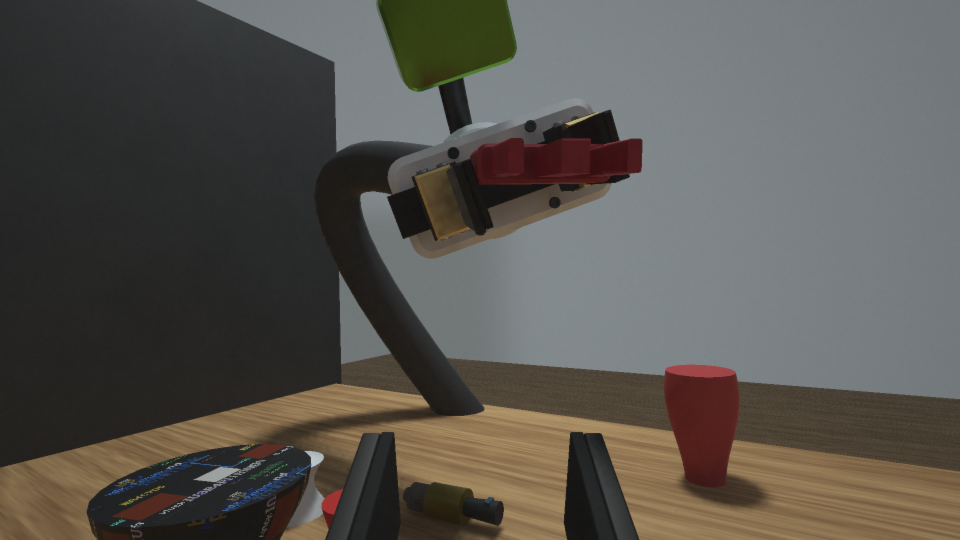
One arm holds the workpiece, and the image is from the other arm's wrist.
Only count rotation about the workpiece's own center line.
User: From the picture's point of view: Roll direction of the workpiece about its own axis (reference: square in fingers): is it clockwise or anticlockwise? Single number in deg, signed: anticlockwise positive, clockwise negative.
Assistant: -19
